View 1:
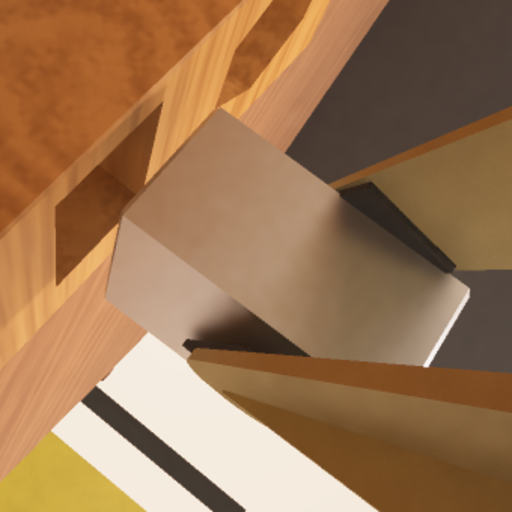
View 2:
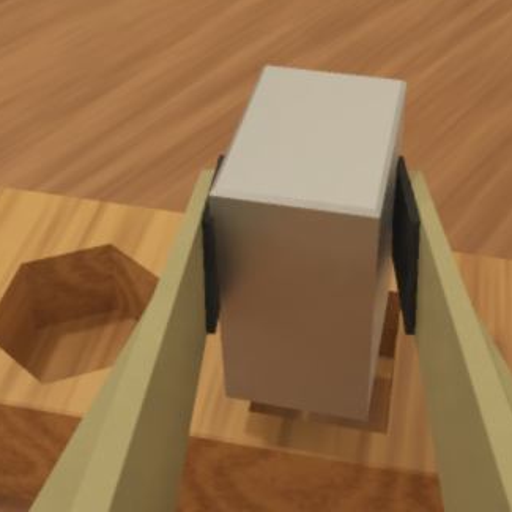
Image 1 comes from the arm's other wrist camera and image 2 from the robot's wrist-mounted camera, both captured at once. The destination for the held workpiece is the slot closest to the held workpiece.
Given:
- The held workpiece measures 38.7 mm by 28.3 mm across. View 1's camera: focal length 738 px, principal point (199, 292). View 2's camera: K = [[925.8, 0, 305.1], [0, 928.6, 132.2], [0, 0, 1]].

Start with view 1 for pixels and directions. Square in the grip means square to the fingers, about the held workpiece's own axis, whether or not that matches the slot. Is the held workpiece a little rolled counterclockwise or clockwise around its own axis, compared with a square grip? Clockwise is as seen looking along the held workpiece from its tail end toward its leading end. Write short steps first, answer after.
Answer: Across its leading end, its midline runs from (111, 256) to (193, 164)
Square in the fingers, that would run from (111, 260) to (195, 158)
So it's rolled about 11° clockwise
Final answer: Clockwise
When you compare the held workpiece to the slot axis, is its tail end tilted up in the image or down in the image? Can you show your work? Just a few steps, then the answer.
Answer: Leading end at (154, 208)
30 mm back along its center line: (279, 301)
If it were straight, that would be at (276, 305)
The difference has a component of 5.2 px up in the image
At about 5.27 px/mm, that's 5.2 / 5.27 = 1.0 mm
Its tail end leans asin(1.0 / 30) = 2° that way, so its leading end points down in the image
Final answer: Up
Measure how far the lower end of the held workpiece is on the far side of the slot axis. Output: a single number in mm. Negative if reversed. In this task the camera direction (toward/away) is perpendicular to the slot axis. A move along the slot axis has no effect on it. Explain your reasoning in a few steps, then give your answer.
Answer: View 1: leading end at (154, 208), slot at (105, 202)
View 2: leading end at (313, 336), slot at (330, 348)
Let g be the gap along the axis, d the offset away from view 1's camera, and s the offset downward in view 1
s ≈ -5.1 mm
In view 1 it looks 8.0 mm out along the axis: 0.97 g + 0.25 d = 8.0
In view 2 it looks 2.1 mm out along the axis: 0.63 g + 0.73 d + 0.25 s = 2.1
Solving: g = 9.1 mm, d = -3.2 mm
Final answer: -3.2
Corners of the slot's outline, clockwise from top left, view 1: (55, 206), (163, 100), (141, 198), (56, 287)
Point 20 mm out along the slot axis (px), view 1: (183, 264)
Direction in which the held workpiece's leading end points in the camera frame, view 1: [-0.80, -0.60, 0.07]
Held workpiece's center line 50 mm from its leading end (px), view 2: (315, 153)
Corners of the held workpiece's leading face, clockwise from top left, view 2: (272, 265), (386, 282), (362, 419), (231, 396)
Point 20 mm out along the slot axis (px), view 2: (335, 286)
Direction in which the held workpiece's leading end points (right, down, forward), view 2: [0.00, 0.79, 0.61]
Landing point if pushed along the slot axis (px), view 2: (312, 363)
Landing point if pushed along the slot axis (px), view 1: (117, 179)
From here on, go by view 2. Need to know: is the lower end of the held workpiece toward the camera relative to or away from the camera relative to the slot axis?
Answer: Toward
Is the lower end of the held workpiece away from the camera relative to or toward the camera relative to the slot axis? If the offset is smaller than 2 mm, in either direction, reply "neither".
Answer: Toward
